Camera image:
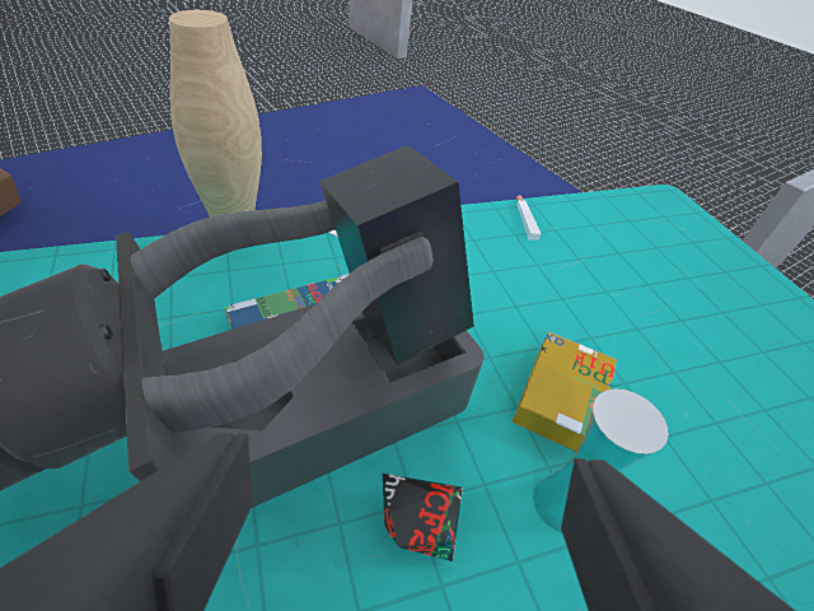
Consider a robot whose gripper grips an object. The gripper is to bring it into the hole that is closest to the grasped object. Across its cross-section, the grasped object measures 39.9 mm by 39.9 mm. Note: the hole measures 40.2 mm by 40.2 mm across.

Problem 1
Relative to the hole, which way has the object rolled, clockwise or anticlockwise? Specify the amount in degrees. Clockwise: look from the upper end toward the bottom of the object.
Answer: Clockwise, 3°
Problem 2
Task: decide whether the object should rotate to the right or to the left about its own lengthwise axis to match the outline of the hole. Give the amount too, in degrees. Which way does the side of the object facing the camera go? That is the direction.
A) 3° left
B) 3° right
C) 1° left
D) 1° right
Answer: B
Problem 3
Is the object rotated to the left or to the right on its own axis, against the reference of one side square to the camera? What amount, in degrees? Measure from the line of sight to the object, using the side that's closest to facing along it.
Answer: Right, 19°
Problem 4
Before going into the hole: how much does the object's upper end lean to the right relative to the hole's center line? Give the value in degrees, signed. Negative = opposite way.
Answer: -16
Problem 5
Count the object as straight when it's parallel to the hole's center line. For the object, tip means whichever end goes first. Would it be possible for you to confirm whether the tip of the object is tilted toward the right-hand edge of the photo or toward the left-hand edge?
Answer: It is tilted toward the right-hand edge.
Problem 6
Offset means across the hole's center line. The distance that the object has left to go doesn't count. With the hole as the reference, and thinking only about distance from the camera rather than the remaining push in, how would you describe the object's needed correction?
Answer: Closer to the camera
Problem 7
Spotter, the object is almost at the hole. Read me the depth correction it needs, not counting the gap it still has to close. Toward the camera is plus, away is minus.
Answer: +2 mm
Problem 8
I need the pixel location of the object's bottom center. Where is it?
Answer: (415, 319)
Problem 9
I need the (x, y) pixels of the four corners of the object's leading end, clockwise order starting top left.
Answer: (362, 313), (431, 280), (474, 326), (397, 365)
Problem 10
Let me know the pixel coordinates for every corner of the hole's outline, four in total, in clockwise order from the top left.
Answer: (352, 320), (421, 297), (464, 351), (390, 381)
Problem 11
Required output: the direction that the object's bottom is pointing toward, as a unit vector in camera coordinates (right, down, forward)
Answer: [0.19, 0.72, 0.67]
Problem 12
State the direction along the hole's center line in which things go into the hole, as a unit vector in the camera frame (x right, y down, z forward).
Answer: [-0.09, 0.70, 0.71]
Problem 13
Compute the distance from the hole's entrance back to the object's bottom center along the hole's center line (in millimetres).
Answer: 10 mm
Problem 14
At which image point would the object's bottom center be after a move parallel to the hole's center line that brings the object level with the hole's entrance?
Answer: (413, 333)
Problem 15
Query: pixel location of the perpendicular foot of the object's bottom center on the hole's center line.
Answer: (409, 322)
